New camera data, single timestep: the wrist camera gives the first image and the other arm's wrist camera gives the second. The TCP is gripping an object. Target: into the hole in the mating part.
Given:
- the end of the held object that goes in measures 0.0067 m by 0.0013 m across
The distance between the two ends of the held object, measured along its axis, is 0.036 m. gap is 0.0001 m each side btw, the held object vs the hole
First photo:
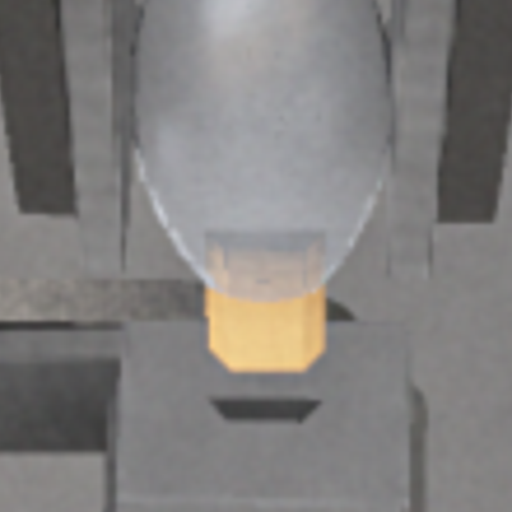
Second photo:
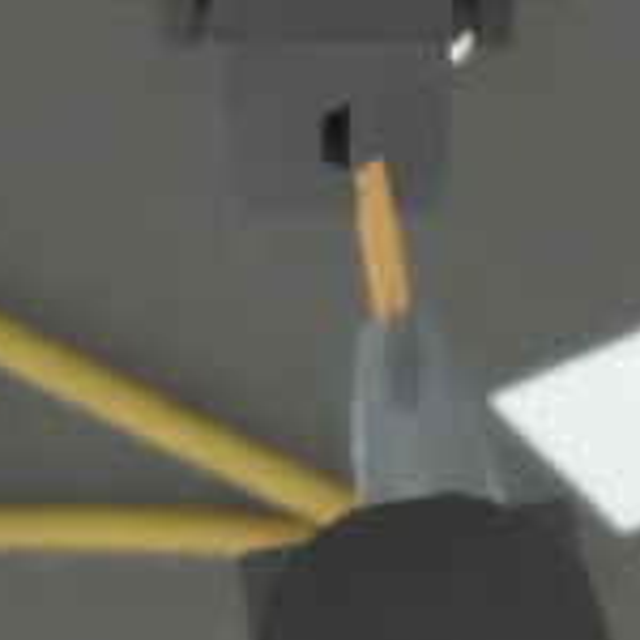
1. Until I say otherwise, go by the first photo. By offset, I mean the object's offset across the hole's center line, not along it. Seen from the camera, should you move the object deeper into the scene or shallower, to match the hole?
Shallower

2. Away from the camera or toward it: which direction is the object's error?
Away from the camera.

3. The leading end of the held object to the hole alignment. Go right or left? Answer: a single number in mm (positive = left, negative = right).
0.1

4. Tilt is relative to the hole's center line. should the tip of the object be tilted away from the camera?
yes

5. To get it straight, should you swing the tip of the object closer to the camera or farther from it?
farther

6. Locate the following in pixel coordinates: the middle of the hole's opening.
(264, 409)

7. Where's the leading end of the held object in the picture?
(266, 361)

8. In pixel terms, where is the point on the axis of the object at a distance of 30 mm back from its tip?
(259, 11)

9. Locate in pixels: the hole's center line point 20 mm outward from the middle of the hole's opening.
(262, 256)

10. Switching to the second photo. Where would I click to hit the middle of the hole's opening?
(335, 138)

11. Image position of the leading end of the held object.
(369, 189)

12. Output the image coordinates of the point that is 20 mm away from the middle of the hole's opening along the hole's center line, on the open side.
(333, 494)

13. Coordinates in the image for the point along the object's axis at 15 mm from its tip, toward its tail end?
(418, 451)

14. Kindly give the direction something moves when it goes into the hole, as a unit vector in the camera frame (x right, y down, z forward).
[0.00, -0.95, 0.32]

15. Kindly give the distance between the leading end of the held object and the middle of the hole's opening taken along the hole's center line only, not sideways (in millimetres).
3.0 mm

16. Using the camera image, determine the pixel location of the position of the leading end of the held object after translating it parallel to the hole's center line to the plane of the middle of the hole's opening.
(369, 139)

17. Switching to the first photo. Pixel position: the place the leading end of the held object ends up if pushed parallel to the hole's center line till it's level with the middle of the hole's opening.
(266, 382)

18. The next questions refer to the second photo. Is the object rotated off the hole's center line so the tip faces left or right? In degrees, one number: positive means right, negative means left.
-10

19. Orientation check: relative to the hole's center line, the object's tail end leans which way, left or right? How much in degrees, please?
Right, 10°
